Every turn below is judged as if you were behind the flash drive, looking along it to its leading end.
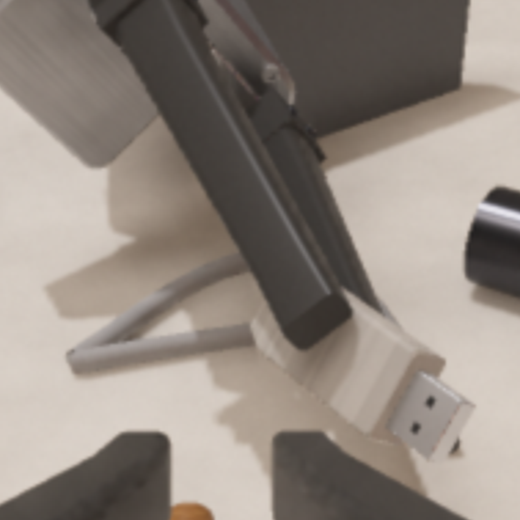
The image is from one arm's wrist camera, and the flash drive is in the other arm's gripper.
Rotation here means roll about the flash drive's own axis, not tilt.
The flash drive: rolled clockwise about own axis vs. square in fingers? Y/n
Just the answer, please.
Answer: yes
